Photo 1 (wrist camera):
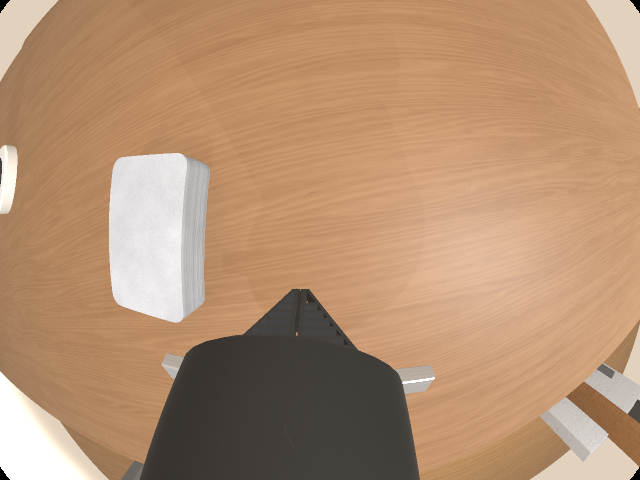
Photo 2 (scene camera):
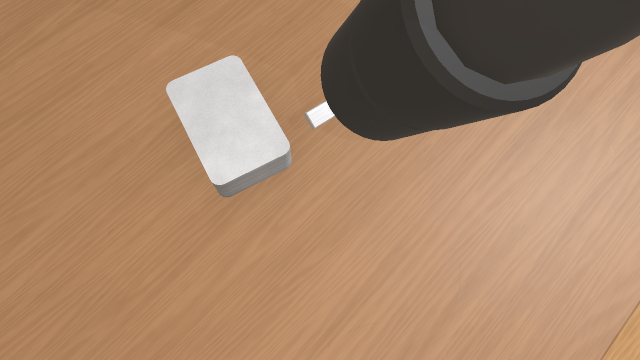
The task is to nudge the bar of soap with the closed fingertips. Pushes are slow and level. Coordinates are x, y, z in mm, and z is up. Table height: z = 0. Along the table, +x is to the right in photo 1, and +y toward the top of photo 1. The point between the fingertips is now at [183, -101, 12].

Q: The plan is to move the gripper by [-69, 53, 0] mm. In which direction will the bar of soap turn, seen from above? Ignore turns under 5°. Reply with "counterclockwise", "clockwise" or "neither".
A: counterclockwise

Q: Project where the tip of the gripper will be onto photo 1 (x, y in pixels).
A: [166, 185]

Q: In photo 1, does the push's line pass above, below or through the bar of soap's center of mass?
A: Above it
